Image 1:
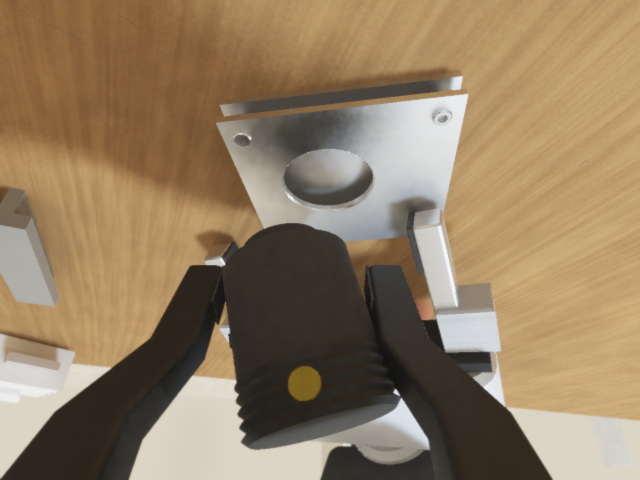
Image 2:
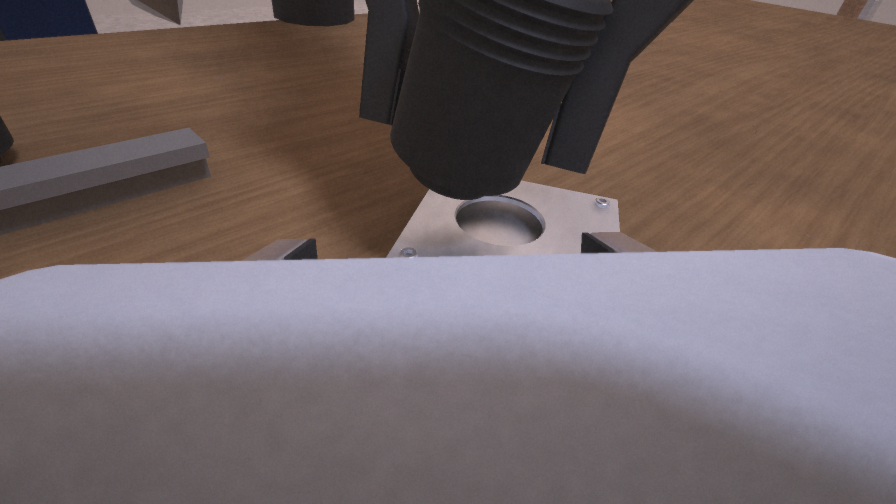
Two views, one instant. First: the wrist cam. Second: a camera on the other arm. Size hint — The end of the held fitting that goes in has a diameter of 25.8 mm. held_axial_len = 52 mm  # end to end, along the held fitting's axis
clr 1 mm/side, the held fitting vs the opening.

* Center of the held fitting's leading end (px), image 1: (282, 247)
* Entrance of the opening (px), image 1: (328, 183)
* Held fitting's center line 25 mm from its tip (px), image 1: (299, 322)
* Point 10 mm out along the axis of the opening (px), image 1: (328, 209)
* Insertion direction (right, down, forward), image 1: [0.00, -0.84, 0.54]
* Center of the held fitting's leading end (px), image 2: (450, 171)
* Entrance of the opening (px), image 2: (500, 218)
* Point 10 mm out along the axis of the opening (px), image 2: (505, 190)
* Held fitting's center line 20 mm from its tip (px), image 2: (474, 107)
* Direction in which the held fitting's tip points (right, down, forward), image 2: [-0.30, 0.68, 0.67]
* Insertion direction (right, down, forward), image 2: [-0.08, 0.78, 0.62]
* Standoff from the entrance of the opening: 17 mm
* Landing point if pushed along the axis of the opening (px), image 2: (446, 221)
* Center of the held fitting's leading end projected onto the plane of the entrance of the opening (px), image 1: (284, 203)

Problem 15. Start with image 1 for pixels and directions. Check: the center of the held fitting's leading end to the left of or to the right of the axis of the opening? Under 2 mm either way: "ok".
Left

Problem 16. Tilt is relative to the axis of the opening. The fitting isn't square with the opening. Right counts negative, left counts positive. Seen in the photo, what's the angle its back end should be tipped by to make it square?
14.1°

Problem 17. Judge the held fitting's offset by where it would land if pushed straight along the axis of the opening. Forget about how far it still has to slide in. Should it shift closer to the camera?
Yes

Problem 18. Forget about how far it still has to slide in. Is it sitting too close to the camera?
No
